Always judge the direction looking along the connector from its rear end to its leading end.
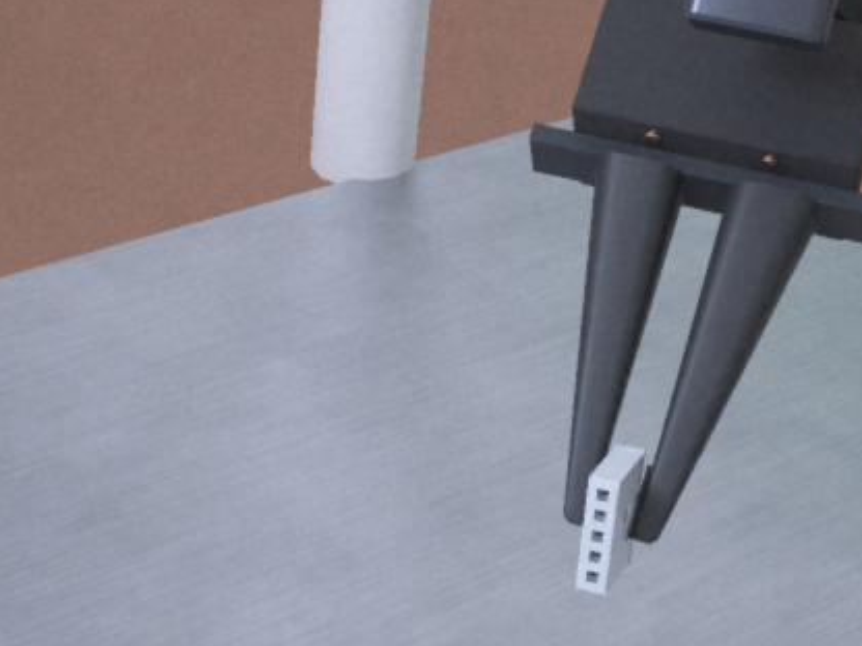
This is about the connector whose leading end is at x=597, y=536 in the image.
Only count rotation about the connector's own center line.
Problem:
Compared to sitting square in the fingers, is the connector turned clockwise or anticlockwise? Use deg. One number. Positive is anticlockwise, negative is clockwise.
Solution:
-4
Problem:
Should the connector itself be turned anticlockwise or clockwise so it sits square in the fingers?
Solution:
Anticlockwise
